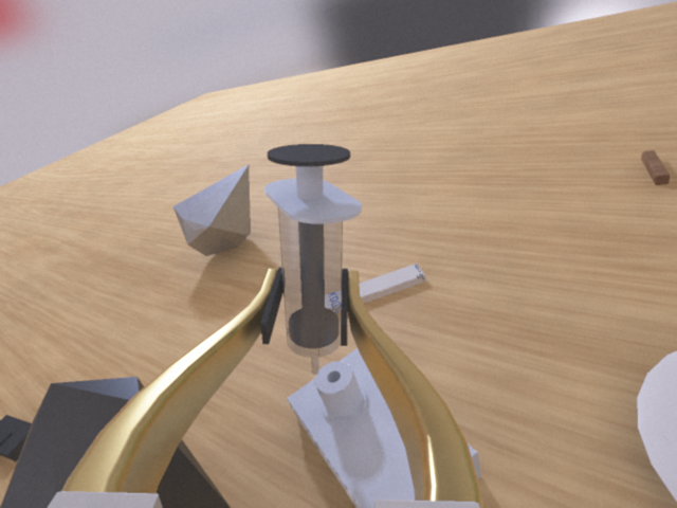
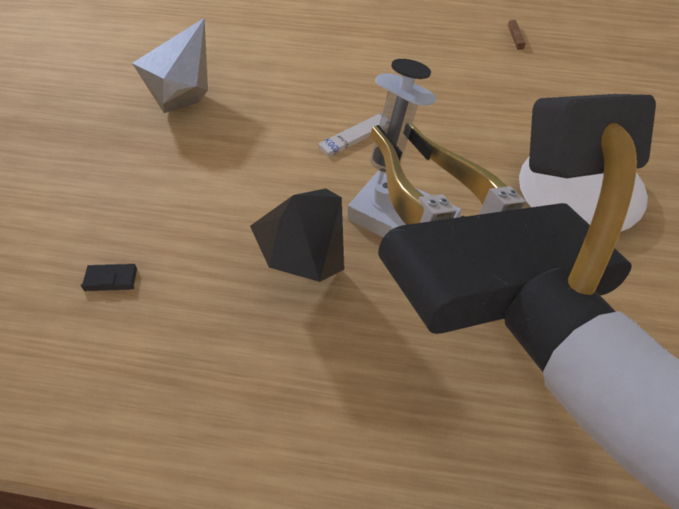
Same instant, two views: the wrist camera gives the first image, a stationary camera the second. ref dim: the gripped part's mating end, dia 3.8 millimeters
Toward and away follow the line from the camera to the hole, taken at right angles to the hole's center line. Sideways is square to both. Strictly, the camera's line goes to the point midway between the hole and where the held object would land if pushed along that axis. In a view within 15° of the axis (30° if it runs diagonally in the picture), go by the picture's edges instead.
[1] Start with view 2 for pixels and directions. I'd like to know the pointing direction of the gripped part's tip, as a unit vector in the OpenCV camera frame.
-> [-0.19, 0.74, 0.64]
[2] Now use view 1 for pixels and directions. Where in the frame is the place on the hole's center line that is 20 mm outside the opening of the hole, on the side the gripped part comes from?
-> x=320, y=346
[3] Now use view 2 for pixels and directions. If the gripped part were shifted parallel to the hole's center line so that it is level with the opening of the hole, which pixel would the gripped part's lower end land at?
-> x=379, y=188
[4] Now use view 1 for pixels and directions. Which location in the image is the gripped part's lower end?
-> x=315, y=372
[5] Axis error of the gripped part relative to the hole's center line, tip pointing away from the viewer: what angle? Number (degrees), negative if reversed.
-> -1
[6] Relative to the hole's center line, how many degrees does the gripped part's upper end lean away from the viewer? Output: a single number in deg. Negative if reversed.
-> +1
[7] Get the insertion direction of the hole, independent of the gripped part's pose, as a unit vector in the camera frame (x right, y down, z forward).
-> [0.27, 0.80, 0.53]
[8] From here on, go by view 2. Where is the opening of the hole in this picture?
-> x=386, y=185
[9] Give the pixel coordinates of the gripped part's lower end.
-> x=379, y=183
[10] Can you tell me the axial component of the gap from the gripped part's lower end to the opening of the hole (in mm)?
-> 6 mm
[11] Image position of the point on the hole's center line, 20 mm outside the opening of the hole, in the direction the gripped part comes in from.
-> x=387, y=167
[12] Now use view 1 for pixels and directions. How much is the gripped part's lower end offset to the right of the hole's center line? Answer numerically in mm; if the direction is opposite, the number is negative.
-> -7
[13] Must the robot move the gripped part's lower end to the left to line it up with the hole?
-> No
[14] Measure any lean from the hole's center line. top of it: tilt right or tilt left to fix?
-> left
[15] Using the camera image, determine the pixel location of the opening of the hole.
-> x=333, y=376
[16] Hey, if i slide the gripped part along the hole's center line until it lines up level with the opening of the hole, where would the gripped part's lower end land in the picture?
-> x=319, y=381
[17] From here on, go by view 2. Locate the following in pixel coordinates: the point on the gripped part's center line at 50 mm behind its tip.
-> x=395, y=126
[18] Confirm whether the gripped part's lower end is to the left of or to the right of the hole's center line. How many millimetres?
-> Left, 5 mm
